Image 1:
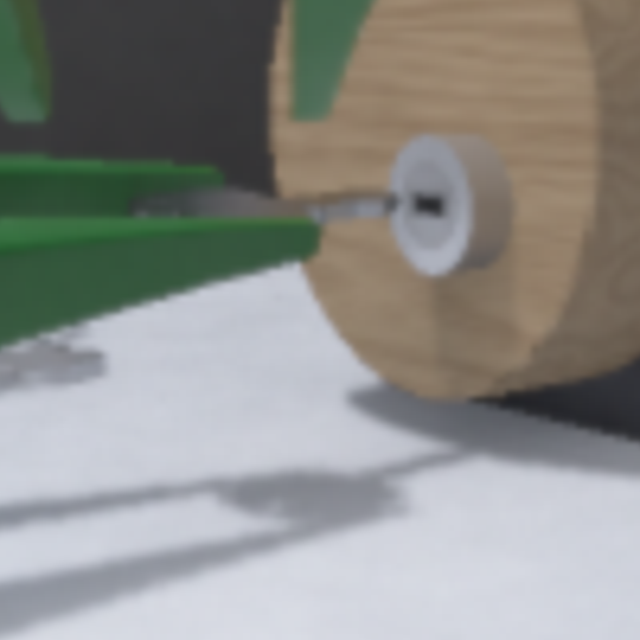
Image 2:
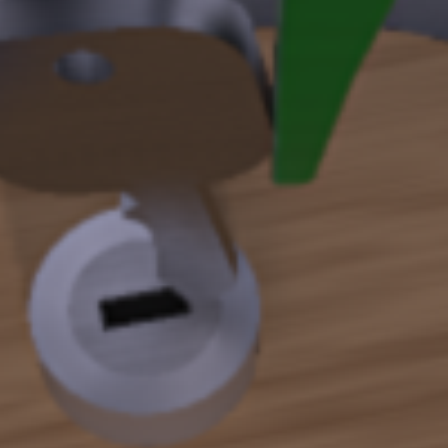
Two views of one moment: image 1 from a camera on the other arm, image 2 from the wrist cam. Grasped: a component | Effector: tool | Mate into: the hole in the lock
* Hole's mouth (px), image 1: [428, 205]
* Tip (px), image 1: [393, 201]
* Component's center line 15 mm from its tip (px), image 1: [319, 211]
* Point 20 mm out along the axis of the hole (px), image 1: [312, 215]
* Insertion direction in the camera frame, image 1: [0.85, -0.10, 0.52]
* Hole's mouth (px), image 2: [144, 307]
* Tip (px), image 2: [202, 287]
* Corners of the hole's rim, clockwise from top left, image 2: [97, 300], [185, 283], [191, 314], [103, 331]
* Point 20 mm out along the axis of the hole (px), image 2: [132, 196]
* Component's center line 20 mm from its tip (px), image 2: [150, 180]
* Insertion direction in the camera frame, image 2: [0.00, 0.40, 0.92]
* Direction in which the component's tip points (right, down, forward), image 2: [0.18, 0.37, 0.91]
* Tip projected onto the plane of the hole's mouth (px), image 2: [203, 300]
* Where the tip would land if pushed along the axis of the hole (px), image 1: [407, 199]
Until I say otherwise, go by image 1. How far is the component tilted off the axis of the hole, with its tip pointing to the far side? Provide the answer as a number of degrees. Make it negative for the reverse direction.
10
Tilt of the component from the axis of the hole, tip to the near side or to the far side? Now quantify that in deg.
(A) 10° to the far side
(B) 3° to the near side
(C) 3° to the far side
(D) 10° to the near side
A
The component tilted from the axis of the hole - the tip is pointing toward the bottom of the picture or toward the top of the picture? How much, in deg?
2° up
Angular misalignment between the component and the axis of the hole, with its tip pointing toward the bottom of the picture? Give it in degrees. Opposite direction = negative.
-2
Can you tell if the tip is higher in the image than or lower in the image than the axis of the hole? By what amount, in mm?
1.0 mm higher
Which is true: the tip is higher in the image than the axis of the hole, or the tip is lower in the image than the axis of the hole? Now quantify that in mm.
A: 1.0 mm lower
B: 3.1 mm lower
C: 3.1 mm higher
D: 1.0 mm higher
D
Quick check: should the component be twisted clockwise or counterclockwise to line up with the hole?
counterclockwise
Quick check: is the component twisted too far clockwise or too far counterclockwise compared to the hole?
clockwise
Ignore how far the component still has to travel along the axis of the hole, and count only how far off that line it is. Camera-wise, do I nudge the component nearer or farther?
nearer
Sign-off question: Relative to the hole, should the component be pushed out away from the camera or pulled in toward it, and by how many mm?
In toward the camera, 5.0 mm
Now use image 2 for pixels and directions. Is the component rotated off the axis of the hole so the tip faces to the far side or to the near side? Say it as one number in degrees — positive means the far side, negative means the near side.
1
